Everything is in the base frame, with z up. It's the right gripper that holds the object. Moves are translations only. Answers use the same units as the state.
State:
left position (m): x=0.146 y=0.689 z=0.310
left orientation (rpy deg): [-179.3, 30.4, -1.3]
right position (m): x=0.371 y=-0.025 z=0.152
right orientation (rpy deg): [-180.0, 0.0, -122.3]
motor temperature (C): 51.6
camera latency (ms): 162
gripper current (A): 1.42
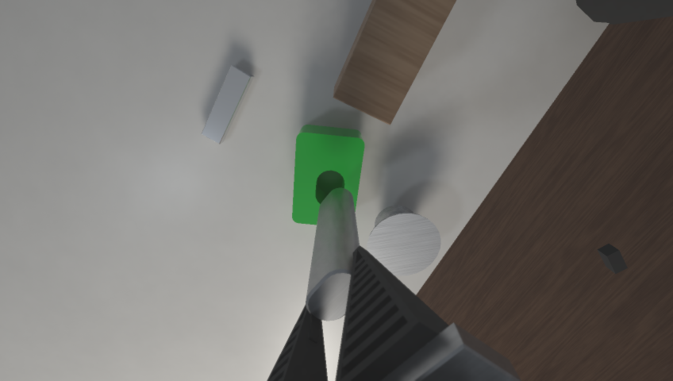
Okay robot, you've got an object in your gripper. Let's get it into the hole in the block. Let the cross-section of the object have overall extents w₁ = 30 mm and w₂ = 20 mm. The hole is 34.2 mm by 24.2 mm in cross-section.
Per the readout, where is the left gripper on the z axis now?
0.310

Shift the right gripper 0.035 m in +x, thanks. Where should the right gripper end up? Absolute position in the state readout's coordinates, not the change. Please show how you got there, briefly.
Now at x=0.371 y=-0.025 z=0.152
Move by x=0.035 y=0.000 z=0.000
x: 0.371 + 0.035 = 0.406
y: -0.025 + 0.000 = -0.025
z: 0.152 + 0.000 = 0.152
Answer: x=0.406 y=-0.025 z=0.152
